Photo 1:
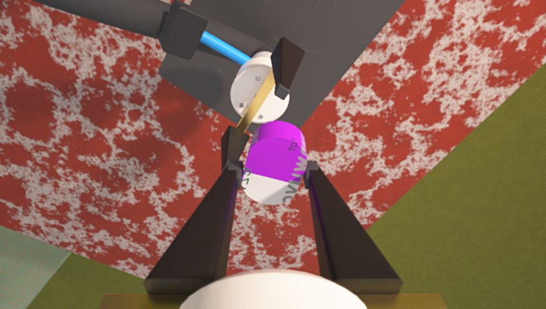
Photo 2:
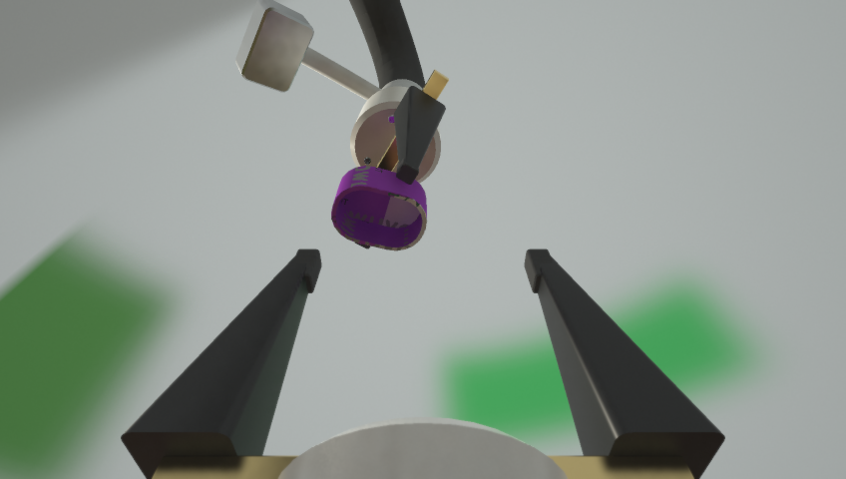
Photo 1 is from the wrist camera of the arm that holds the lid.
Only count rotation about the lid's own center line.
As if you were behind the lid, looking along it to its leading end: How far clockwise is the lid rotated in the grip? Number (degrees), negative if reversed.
15.1
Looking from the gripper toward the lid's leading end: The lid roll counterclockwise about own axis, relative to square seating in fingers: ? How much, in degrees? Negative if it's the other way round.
-15.1
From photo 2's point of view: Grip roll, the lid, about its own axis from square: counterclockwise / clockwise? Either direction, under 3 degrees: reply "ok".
counterclockwise
